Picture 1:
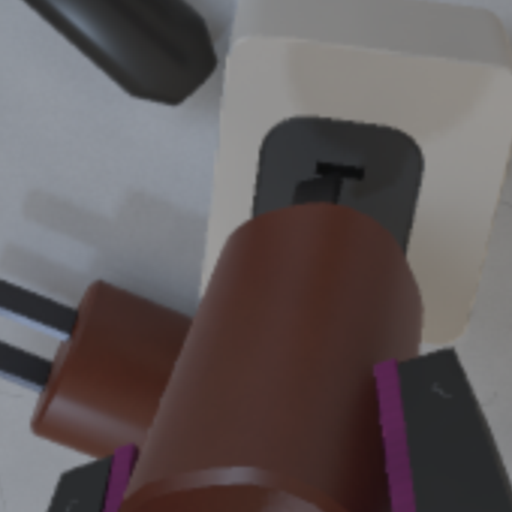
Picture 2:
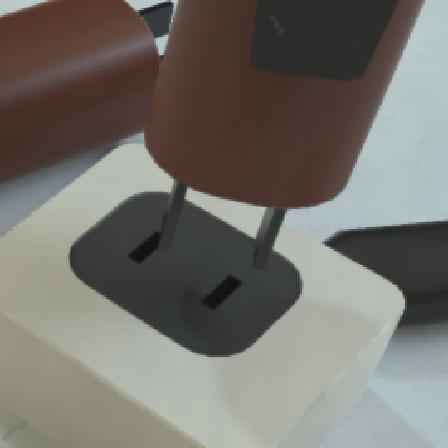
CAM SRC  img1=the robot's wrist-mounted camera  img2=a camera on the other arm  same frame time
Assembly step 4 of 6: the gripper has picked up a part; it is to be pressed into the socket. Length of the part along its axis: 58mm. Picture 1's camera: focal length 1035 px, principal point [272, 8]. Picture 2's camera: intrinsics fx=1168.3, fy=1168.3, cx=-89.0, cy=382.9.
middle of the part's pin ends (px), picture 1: [337, 217]
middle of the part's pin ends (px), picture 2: [211, 245]
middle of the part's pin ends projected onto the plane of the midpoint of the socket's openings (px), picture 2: [202, 280]
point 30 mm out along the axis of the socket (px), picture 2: [227, 97]
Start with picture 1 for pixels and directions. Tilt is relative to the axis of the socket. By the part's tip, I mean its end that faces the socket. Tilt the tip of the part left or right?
Left
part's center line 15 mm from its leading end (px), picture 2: [243, 153]
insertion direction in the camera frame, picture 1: [0.06, -0.40, 0.91]
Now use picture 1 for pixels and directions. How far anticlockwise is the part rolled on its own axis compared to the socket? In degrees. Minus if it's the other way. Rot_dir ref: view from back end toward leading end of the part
29.7
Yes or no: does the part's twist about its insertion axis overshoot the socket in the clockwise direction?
No
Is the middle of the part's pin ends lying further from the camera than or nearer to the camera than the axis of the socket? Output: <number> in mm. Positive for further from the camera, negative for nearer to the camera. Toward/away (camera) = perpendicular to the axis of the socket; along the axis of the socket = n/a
-3
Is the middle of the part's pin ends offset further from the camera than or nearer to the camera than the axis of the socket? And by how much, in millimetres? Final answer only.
3 mm nearer
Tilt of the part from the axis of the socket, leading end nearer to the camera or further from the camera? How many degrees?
0.6° further
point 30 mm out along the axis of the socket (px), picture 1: [333, 351]
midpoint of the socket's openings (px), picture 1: [333, 207]
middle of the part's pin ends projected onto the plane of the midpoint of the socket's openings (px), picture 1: [337, 189]
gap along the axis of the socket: 7 mm
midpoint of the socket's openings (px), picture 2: [184, 269]
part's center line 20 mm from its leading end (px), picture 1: [315, 310]
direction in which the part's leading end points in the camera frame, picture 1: [0.19, -0.39, 0.90]
